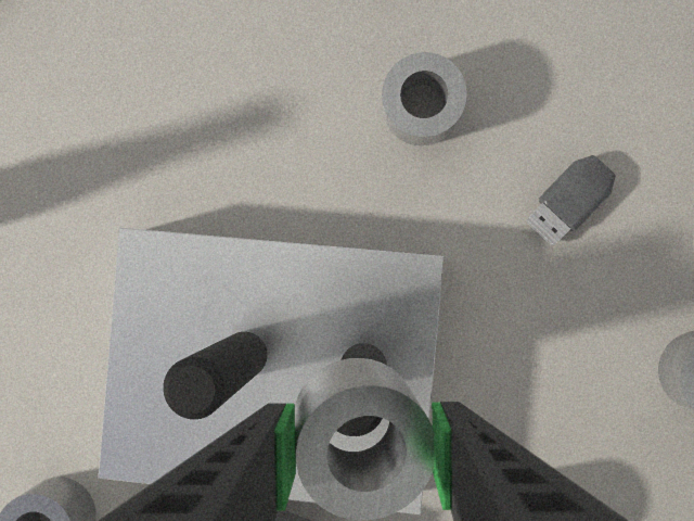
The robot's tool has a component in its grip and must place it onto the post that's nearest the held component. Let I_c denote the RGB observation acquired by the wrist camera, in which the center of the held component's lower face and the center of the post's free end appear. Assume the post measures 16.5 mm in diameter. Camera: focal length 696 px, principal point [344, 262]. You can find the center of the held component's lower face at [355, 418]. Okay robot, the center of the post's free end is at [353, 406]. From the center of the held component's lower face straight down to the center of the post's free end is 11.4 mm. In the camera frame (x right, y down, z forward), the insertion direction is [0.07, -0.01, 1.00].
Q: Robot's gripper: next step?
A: Swing the component's rear end 10° to the left and 8° toward the top of the picture, pivoting on its leading end. Shift the component 1.1 mm to the left. Then push it straight on.
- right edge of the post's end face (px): [377, 406]
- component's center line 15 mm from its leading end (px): [363, 443]
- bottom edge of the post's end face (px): [353, 430]
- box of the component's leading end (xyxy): [292, 357, 416, 476]
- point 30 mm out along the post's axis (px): [345, 436]
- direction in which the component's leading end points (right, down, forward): [-0.11, -0.15, 0.98]
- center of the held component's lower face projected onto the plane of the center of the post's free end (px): [357, 407]
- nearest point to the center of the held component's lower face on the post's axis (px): [350, 416]
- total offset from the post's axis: 1.1 mm
